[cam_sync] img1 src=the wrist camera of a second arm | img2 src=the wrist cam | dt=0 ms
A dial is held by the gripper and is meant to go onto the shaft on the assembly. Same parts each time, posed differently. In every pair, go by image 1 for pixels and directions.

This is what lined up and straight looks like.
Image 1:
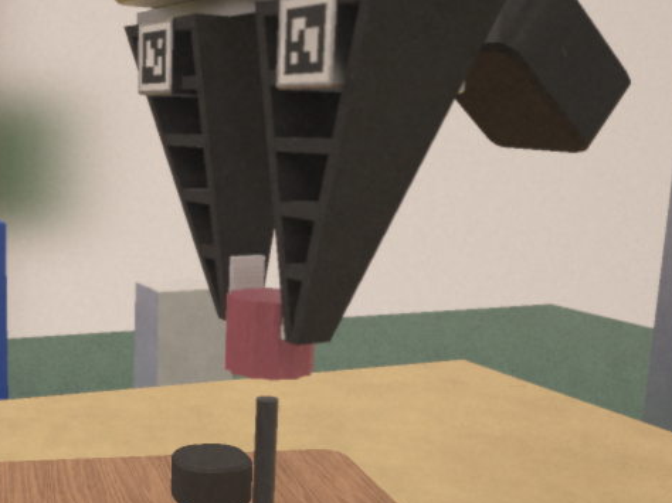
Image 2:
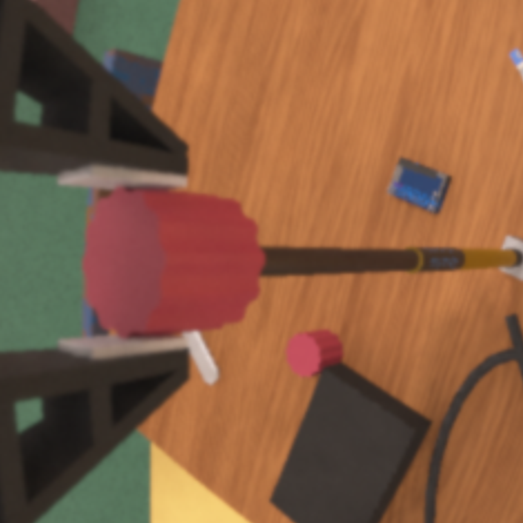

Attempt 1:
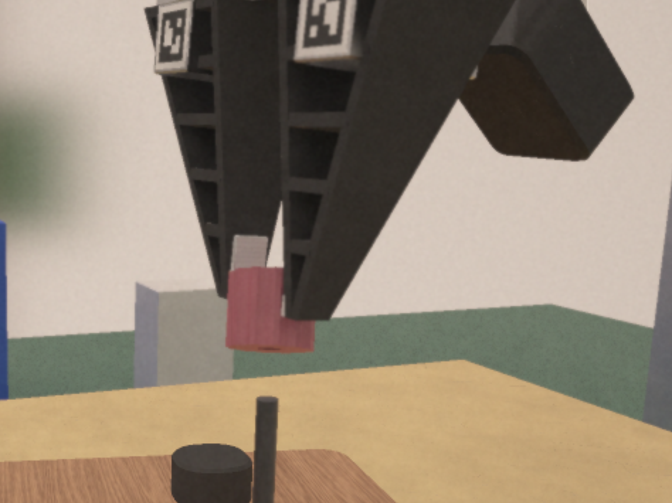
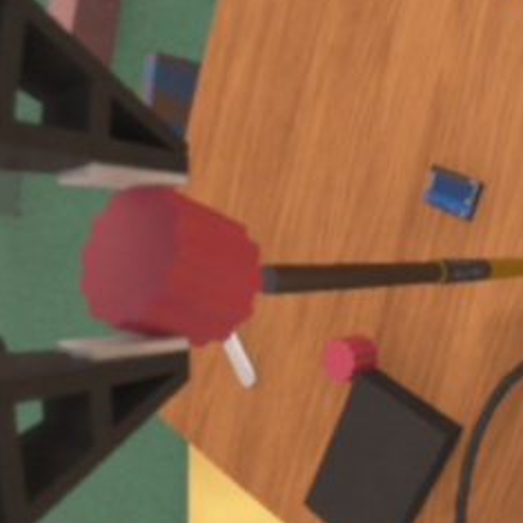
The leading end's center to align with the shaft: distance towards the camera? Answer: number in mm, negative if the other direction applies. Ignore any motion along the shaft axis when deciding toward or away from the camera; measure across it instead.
0.0
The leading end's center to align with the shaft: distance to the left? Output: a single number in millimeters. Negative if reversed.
0.0
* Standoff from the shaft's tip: 11.9 mm

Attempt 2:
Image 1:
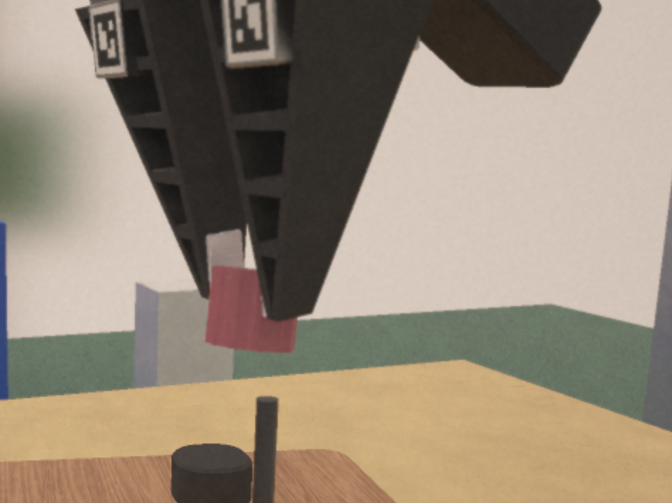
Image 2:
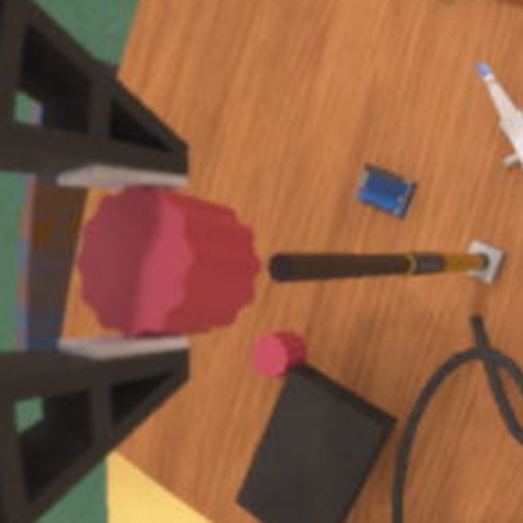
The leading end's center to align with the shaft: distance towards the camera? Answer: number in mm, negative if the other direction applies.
-3.0
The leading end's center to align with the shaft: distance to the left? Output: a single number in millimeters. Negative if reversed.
-4.7
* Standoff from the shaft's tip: 13.0 mm

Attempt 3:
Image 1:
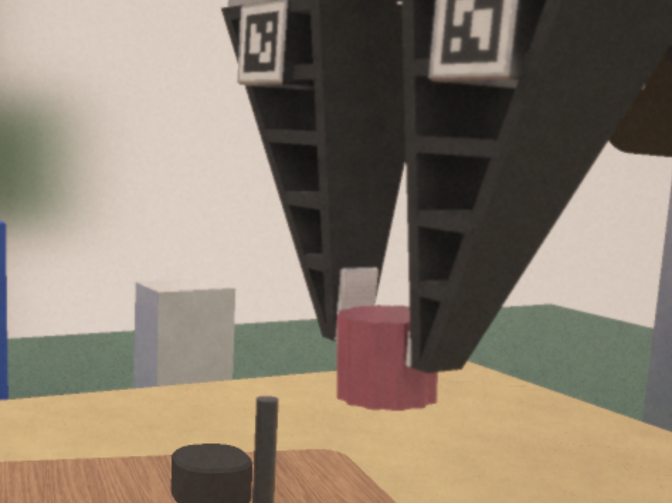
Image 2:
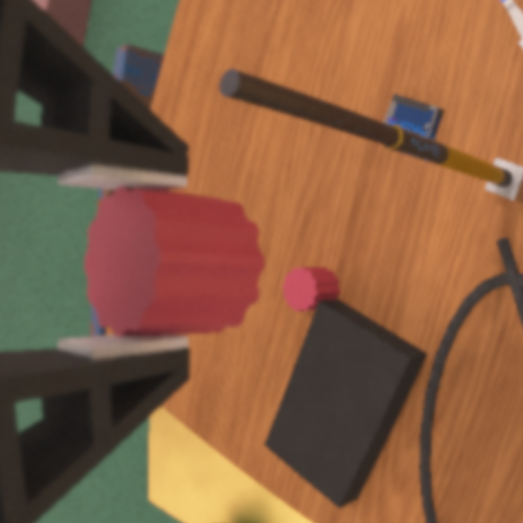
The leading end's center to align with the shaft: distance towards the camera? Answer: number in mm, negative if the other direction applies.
-20.9
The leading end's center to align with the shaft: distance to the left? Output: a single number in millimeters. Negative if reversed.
+25.6
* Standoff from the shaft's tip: 8.0 mm

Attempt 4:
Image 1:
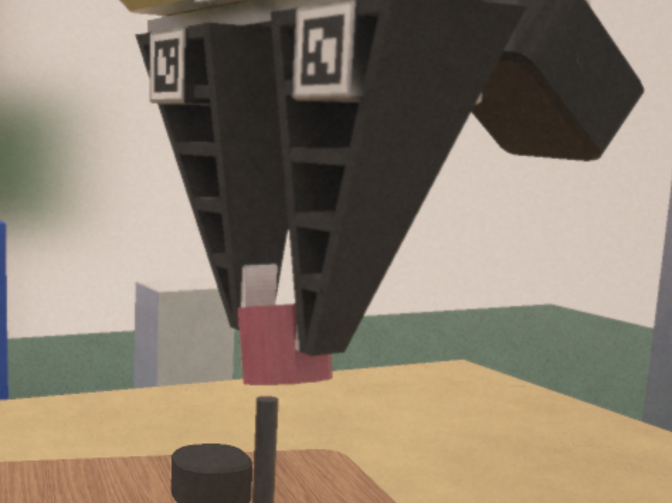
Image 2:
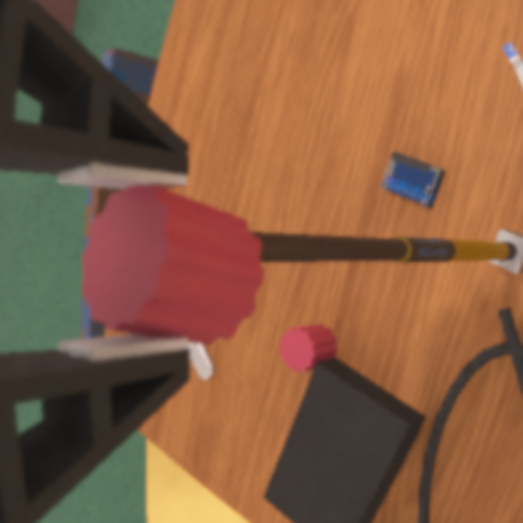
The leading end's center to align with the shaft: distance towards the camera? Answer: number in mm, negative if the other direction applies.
-2.9
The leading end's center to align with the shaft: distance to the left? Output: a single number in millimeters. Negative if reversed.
+4.5
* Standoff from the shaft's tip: 5.4 mm
